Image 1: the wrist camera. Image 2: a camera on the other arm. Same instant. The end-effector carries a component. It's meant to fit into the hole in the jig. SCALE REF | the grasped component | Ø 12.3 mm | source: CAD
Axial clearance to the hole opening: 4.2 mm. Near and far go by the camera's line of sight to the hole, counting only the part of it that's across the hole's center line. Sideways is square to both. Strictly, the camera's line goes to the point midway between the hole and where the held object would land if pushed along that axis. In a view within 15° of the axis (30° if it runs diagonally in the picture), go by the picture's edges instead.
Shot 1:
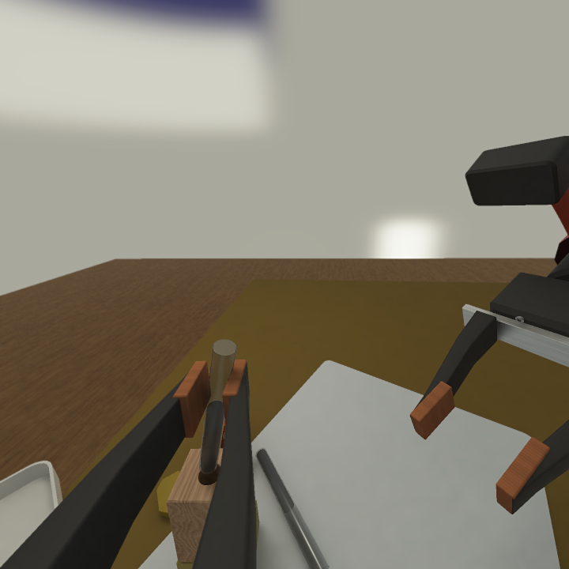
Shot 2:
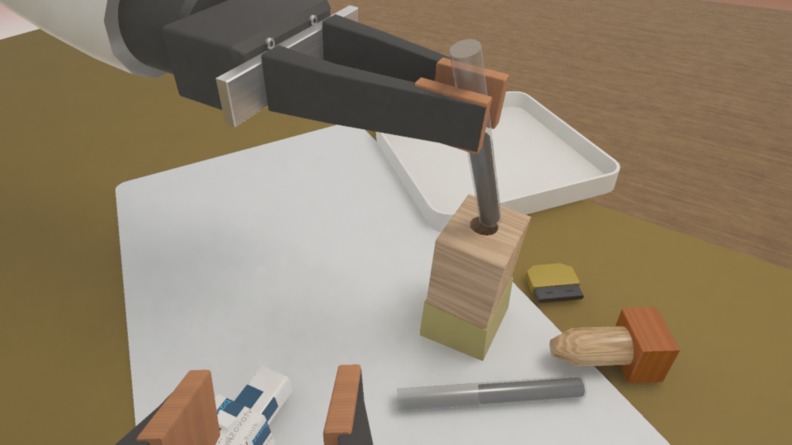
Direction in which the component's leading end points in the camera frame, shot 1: [-0.21, 0.88, 0.42]
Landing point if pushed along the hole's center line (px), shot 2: (489, 225)
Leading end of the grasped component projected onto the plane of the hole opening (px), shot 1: (208, 470)
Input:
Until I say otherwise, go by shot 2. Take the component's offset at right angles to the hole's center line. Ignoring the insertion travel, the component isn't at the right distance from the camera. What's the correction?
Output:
Bring it closer to the camera.
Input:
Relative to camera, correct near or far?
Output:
Near
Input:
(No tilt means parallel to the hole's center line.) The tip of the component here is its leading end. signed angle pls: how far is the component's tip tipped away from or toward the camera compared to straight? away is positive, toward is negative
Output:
+13°
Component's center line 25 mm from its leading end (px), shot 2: (486, 188)
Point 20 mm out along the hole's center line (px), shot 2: (490, 197)
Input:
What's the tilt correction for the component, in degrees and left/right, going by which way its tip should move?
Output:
14° left
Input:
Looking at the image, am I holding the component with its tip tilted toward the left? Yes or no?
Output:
No
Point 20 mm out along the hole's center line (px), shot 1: (206, 449)
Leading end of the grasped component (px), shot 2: (490, 219)
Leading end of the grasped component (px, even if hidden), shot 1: (208, 465)
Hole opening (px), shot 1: (210, 473)
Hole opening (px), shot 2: (484, 225)
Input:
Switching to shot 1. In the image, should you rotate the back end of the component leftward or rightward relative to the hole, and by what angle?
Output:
Leftward, 9°
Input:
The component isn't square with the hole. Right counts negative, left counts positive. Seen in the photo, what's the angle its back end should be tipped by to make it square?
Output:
9°
